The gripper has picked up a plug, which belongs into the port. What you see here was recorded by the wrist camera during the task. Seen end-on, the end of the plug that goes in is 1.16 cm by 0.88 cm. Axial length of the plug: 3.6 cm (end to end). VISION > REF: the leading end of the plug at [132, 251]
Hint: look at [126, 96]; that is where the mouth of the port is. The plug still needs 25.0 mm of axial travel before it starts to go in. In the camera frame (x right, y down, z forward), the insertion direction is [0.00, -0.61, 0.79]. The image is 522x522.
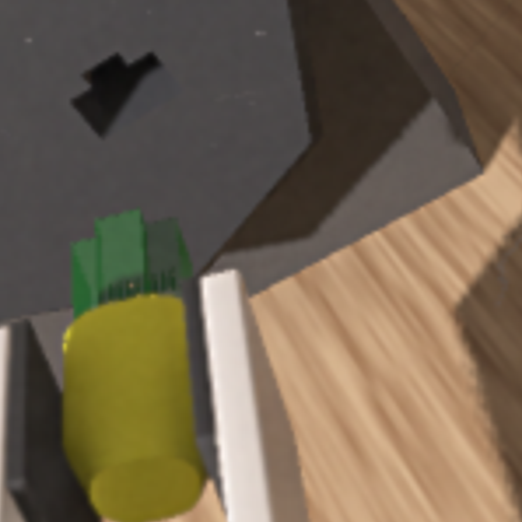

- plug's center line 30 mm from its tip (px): [143, 447]

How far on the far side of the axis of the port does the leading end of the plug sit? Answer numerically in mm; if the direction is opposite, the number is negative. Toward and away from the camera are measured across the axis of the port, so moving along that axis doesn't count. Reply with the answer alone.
4

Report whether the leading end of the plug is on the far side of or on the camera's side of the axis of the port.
far side
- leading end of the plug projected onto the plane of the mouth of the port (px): [124, 125]
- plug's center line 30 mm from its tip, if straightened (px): [143, 447]

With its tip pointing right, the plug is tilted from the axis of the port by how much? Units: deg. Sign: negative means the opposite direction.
0.0
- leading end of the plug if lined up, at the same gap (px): [134, 221]

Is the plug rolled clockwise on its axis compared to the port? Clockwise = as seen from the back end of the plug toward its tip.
yes

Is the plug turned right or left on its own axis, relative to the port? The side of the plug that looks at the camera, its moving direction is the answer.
right
